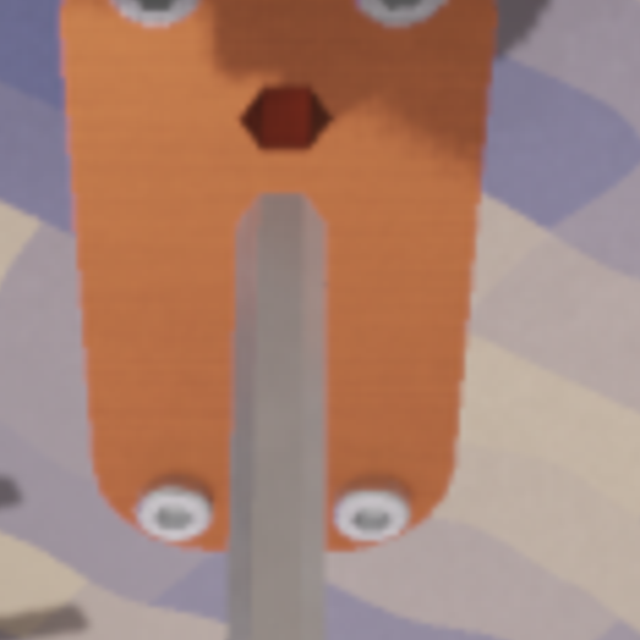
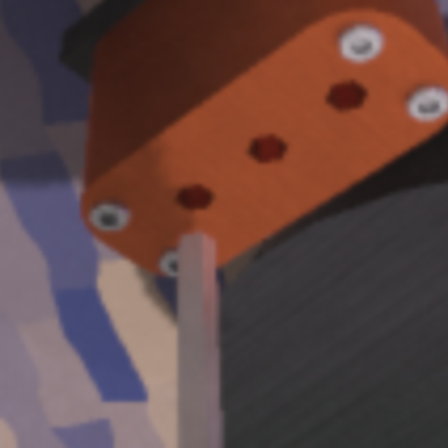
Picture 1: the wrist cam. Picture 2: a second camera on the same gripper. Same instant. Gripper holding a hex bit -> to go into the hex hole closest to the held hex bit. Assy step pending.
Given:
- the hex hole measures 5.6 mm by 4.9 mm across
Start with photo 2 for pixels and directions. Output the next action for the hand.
It's lined up and straight, so guide it straight in.
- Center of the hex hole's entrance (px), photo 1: (285, 119)
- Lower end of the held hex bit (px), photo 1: (281, 219)
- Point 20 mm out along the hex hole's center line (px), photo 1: (282, 373)
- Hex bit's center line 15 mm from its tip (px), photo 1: (278, 418)
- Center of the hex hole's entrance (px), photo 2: (194, 197)
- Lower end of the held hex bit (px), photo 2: (196, 243)
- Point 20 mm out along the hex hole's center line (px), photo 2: (196, 311)
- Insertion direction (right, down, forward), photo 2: [0.04, -0.66, 0.75]
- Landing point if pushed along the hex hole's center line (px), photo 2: (195, 198)
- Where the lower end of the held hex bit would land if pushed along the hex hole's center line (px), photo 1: (282, 119)
